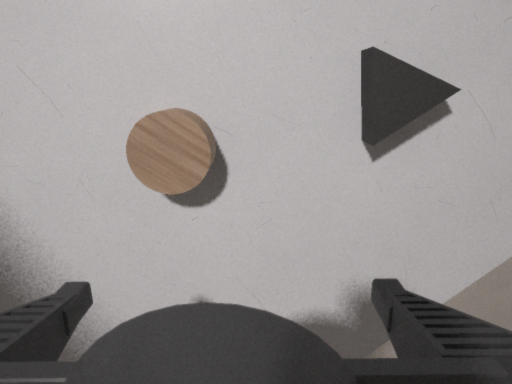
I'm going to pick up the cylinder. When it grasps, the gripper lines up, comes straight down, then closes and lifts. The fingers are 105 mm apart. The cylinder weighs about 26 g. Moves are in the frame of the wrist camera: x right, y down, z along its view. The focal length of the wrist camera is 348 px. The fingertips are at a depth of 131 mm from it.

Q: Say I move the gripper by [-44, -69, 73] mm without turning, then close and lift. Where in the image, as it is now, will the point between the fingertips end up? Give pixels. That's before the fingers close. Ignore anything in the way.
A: [165, 138]

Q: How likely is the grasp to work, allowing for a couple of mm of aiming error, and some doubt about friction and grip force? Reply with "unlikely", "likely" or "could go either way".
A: likely

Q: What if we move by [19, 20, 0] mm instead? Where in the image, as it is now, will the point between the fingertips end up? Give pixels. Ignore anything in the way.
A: [282, 344]

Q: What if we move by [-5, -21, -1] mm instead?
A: [217, 235]
